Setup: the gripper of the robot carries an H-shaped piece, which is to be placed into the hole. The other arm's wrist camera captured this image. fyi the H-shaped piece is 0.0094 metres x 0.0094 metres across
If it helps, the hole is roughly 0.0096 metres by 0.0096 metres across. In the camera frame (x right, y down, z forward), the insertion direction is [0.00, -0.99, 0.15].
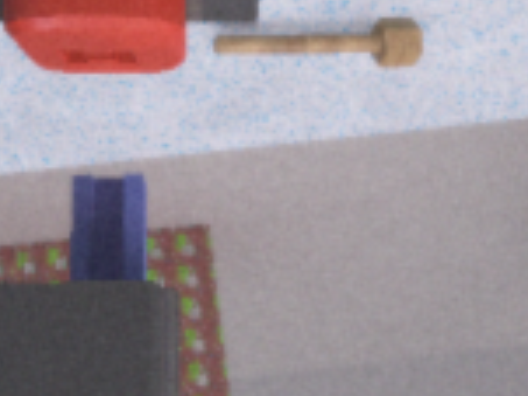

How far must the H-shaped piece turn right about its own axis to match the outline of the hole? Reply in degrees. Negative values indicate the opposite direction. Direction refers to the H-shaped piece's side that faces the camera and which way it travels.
0

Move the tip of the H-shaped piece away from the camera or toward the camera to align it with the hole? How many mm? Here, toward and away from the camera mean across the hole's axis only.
Can't tell exactly from this view: probably between 3.0 mm toward and 9.0 mm away. I'd look again from closer, or from another side.

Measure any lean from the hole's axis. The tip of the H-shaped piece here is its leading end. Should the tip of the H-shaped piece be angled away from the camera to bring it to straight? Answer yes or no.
no

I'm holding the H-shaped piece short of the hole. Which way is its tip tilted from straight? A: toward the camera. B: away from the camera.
B

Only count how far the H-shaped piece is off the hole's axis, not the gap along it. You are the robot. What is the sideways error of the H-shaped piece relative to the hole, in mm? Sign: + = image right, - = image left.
+1.9 mm

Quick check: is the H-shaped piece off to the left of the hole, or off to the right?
It's off to the right.

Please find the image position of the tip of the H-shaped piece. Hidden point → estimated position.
[110, 179]

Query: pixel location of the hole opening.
[98, 58]

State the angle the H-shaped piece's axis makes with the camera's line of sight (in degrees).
81°

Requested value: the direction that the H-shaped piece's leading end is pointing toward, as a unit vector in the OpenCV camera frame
[-0.01, -0.97, 0.24]

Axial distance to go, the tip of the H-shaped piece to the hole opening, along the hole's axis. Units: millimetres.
16.6 mm

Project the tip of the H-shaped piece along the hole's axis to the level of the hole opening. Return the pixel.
[112, 59]

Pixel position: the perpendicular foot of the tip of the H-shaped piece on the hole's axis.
[96, 179]
